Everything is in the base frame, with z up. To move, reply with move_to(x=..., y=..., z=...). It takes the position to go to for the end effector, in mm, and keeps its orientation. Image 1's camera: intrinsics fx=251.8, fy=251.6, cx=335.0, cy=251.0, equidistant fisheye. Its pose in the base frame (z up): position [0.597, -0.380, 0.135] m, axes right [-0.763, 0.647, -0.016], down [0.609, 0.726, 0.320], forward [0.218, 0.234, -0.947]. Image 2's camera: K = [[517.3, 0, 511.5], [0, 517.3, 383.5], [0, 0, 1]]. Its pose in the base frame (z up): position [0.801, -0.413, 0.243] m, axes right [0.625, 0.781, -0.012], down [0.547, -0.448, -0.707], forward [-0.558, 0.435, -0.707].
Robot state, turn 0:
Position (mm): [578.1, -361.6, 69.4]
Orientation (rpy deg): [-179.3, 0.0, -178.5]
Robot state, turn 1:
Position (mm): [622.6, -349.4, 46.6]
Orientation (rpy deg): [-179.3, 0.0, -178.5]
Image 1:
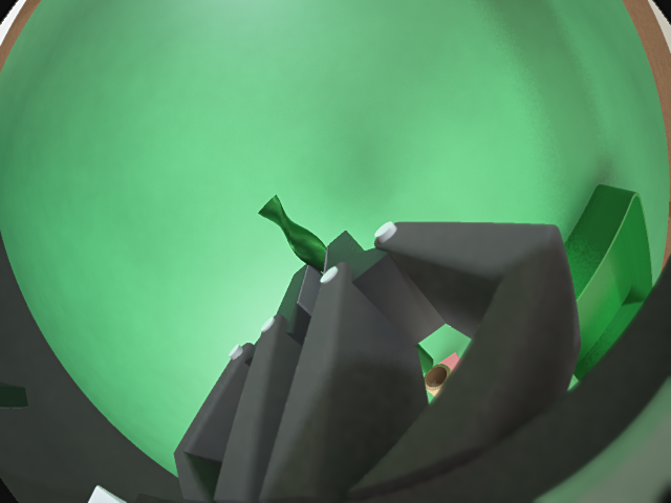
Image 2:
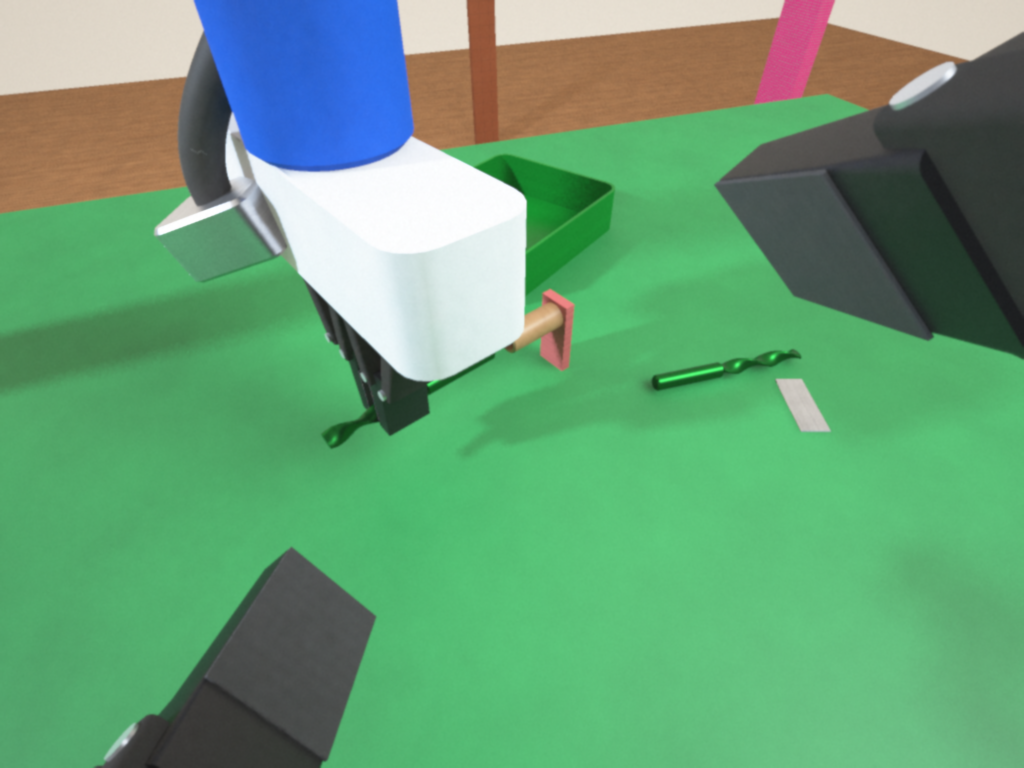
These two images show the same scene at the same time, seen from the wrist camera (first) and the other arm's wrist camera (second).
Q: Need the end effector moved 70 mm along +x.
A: move_to(x=692.6, y=-349.4, z=46.6)
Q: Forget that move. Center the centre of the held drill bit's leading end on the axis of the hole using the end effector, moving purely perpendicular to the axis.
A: move_to(x=622.7, y=-349.4, z=47.1)
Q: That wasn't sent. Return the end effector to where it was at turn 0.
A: move_to(x=578.1, y=-361.6, z=69.4)
